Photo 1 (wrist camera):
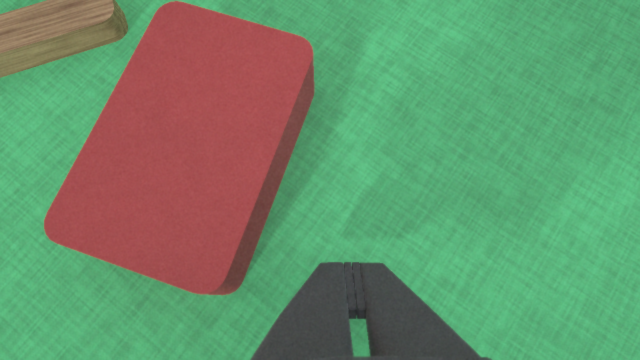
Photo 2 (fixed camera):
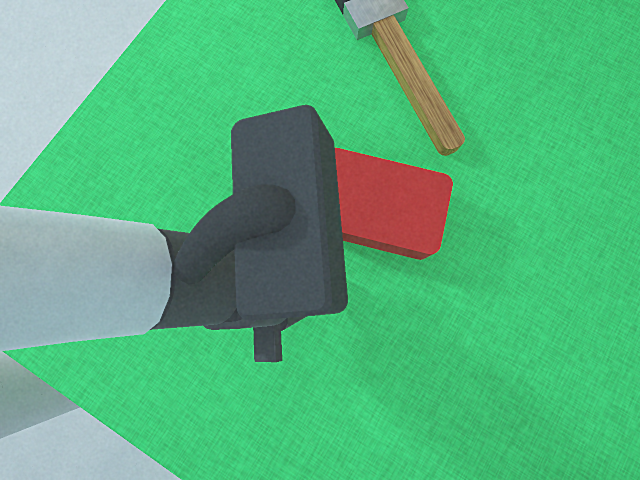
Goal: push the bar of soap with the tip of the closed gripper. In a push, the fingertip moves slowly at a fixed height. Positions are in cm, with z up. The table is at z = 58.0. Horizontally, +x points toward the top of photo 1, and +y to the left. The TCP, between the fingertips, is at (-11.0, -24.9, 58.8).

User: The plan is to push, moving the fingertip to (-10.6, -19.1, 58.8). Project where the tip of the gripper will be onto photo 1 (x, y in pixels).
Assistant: (178, 254)

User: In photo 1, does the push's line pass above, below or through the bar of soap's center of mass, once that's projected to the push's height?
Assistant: Below it

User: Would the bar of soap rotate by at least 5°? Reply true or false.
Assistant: true

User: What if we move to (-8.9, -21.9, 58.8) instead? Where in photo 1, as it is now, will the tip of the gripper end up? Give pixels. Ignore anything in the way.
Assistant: (262, 204)
